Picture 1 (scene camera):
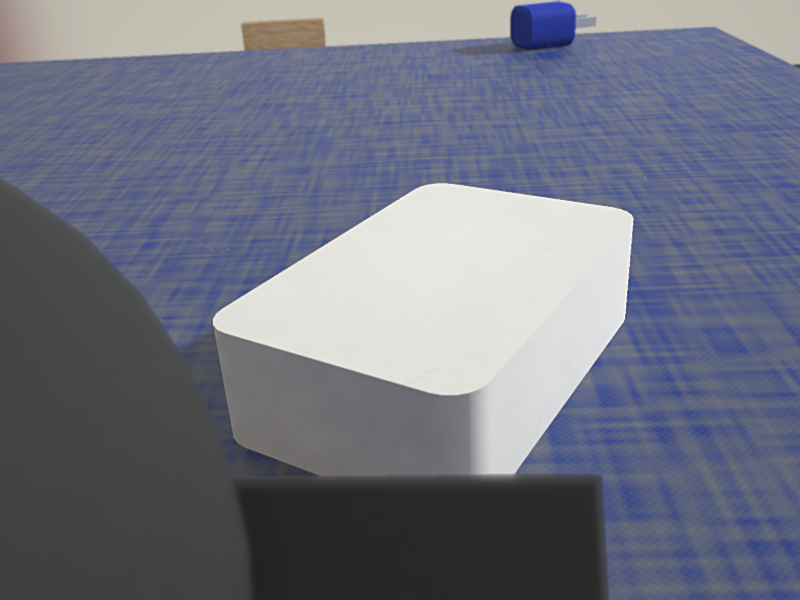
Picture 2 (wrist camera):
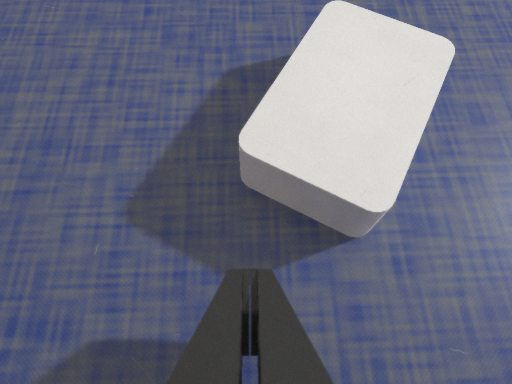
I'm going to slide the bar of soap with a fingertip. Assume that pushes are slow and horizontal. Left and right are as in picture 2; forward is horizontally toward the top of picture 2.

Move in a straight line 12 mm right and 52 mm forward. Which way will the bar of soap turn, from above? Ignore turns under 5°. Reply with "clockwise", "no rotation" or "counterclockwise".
clockwise

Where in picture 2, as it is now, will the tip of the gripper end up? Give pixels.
(283, 150)

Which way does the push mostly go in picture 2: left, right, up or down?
up
